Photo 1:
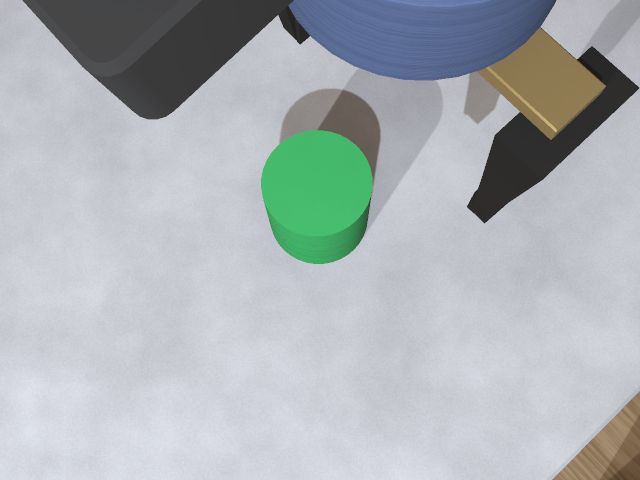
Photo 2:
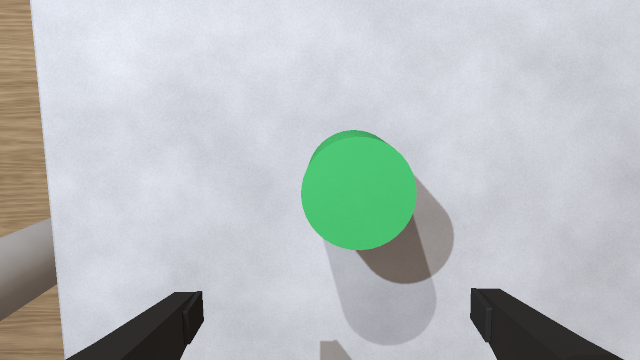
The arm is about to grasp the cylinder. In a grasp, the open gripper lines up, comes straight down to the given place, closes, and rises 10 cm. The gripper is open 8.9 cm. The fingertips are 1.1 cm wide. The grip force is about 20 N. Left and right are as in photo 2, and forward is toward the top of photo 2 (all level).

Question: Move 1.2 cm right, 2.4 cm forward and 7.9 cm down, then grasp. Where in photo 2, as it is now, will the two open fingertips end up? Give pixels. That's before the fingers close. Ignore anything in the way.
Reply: (267, 194) and (451, 191)

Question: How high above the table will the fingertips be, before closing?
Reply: 1.1 cm

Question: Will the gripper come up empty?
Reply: No
